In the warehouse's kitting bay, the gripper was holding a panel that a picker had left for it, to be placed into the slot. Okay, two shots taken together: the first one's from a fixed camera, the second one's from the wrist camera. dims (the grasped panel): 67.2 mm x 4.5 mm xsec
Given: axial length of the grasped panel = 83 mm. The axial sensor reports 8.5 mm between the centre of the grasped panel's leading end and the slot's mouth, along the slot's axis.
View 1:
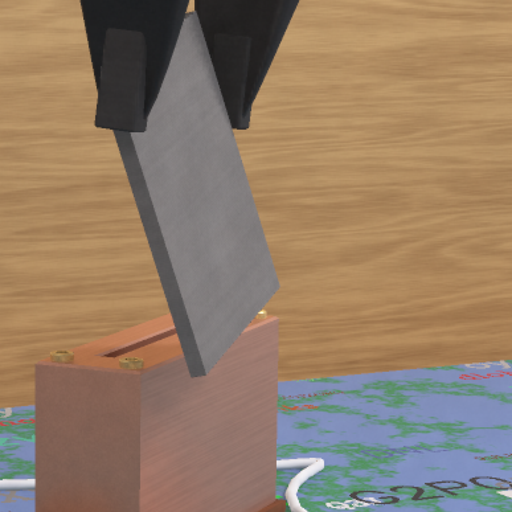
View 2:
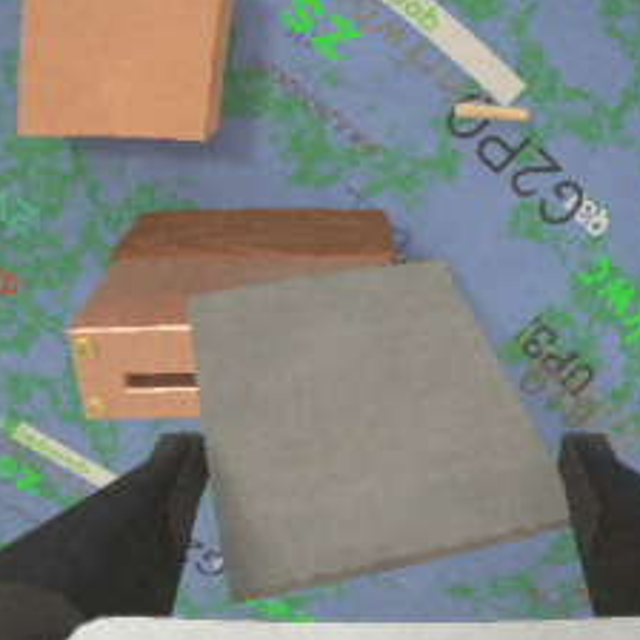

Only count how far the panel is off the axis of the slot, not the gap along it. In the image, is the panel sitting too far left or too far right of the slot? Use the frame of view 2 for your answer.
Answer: Right

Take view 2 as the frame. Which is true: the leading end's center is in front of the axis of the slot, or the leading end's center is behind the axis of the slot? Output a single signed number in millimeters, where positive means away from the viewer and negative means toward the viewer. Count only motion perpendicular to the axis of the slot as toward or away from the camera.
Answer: -38.2

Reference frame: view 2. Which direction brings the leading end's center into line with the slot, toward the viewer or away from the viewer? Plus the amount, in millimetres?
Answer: 38.2 mm away

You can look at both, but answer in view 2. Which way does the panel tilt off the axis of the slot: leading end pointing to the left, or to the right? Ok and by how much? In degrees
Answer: 14 degrees left

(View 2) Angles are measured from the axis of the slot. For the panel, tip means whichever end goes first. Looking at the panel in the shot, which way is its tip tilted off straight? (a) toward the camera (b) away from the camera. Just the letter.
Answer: a

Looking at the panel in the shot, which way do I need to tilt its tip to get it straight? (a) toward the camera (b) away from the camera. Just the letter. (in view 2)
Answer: b

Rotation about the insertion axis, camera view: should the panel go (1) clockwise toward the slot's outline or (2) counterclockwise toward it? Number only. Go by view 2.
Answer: 1
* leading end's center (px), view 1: x=237, y=330
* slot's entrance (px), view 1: x=156, y=336
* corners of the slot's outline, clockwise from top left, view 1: x=97, y=355, x=195, y=318, x=210, y=319, x=113, y=357
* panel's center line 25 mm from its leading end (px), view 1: x=211, y=246
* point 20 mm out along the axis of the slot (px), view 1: x=156, y=268
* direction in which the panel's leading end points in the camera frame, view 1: [0.30, 0.93, 0.21]
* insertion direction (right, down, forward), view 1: [0.00, 0.99, 0.14]
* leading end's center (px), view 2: x=316, y=281
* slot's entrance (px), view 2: x=236, y=381
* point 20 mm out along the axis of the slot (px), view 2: x=228, y=419
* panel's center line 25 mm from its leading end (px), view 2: x=338, y=344
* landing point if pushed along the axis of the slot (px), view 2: x=317, y=269
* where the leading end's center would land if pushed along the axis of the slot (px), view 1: x=237, y=361
